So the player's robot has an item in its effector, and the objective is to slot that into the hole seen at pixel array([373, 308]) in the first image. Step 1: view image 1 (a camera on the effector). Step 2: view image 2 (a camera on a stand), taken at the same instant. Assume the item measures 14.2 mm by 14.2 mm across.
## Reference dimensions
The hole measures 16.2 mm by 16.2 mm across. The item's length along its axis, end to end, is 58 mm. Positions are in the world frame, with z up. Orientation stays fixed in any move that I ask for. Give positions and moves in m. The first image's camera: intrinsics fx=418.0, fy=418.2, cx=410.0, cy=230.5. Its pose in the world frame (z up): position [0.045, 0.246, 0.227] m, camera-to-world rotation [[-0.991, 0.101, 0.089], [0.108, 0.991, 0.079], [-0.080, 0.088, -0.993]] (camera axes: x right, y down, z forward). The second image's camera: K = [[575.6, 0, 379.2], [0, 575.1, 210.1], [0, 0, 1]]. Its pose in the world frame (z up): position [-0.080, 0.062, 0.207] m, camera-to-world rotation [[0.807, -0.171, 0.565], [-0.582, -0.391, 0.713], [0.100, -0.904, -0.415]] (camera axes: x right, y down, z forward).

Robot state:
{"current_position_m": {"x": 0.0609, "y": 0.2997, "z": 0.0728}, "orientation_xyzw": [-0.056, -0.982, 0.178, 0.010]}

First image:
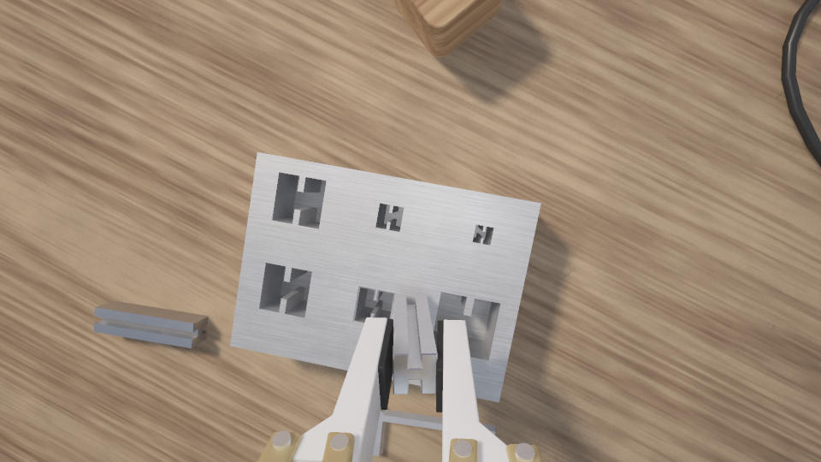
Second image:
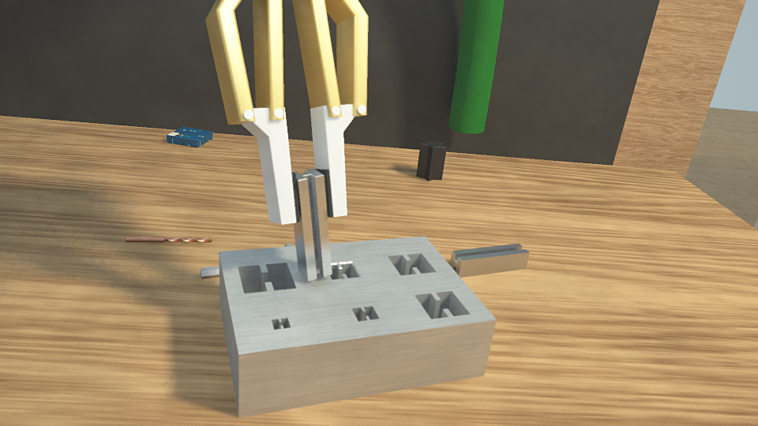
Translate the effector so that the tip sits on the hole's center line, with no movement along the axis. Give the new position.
{"x": 0.0782, "y": 0.2986, "z": 0.0728}
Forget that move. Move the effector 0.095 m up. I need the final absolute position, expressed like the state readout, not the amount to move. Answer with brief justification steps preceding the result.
Now at {"x": 0.0609, "y": 0.2997, "z": 0.0728}
Move by {"x": 0.0000, "y": 0.0000, "z": 0.0950}
x: 0.0609 + 0.0000 = 0.0609
y: 0.2997 + 0.0000 = 0.2997
z: 0.0728 + 0.0950 = 0.1678
So: {"x": 0.0609, "y": 0.2997, "z": 0.1678}
